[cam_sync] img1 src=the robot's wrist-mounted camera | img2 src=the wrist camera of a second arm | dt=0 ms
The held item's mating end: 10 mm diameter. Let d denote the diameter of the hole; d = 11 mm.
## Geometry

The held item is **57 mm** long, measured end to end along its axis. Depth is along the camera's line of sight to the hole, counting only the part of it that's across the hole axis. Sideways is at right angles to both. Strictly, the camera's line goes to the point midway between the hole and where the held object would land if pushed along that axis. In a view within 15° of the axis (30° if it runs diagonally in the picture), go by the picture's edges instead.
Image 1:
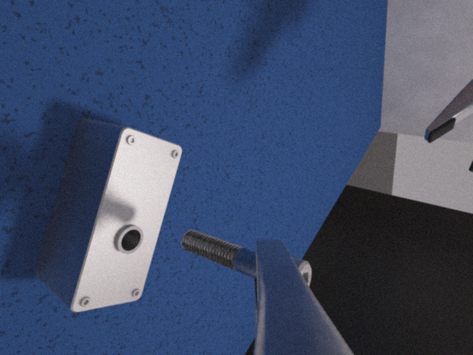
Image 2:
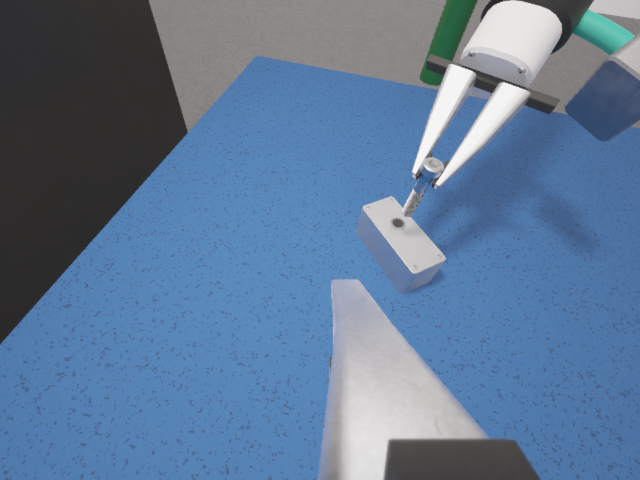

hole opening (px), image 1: (131, 240)
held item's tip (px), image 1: (188, 239)
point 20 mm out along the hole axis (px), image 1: (157, 254)
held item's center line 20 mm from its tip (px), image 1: (221, 252)
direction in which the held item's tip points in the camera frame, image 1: [-0.80, -0.15, 0.58]
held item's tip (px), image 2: (406, 213)
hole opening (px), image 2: (397, 223)
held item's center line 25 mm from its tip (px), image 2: (417, 193)
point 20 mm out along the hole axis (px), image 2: (404, 209)
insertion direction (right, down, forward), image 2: [-0.06, 0.60, 0.80]
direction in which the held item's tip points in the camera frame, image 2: [-0.09, 0.55, 0.83]
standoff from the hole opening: 29 mm
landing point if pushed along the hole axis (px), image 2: (397, 233)
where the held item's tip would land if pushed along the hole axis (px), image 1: (149, 221)
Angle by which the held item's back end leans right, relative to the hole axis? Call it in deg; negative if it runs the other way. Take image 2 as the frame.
3
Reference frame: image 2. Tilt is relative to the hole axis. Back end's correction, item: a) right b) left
b
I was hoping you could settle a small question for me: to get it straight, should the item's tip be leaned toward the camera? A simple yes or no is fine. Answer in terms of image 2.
Yes
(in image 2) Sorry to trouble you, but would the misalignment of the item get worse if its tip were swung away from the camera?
Yes
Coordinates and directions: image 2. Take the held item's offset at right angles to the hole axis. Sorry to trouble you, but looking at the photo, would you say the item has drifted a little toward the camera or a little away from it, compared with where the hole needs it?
toward
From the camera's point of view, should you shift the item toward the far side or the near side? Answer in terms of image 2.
The far side
